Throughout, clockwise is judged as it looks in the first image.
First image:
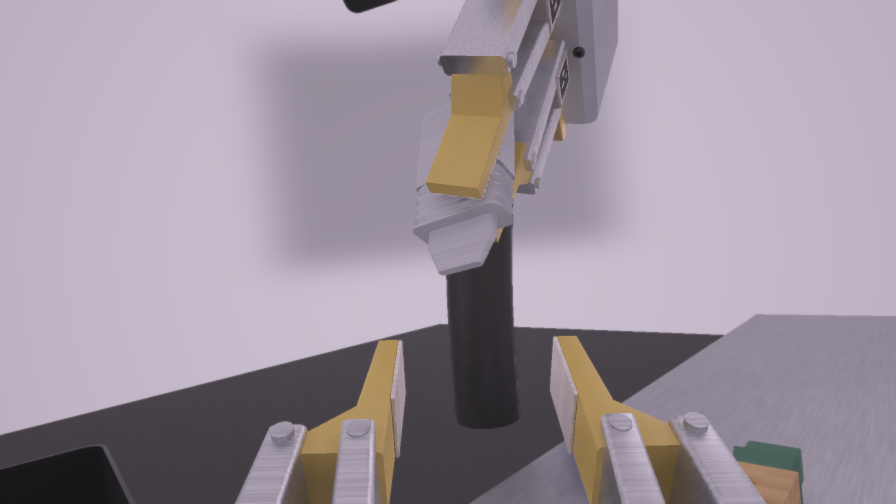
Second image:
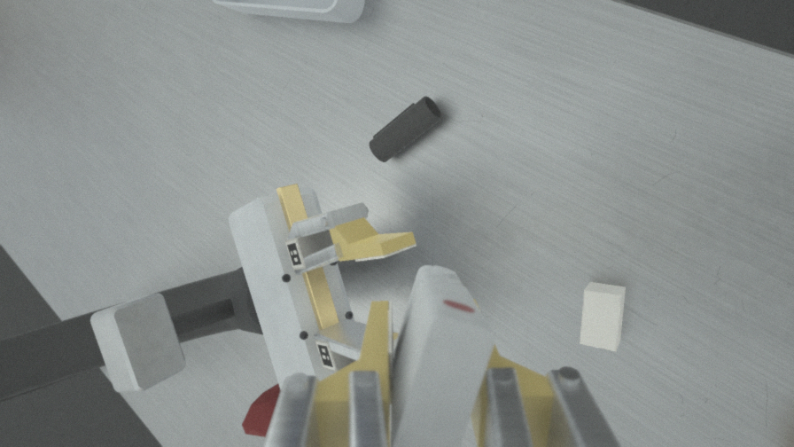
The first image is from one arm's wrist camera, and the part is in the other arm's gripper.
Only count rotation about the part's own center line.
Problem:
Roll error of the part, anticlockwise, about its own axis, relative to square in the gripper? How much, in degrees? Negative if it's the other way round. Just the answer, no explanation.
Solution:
17.9
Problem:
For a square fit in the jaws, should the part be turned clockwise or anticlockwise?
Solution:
clockwise
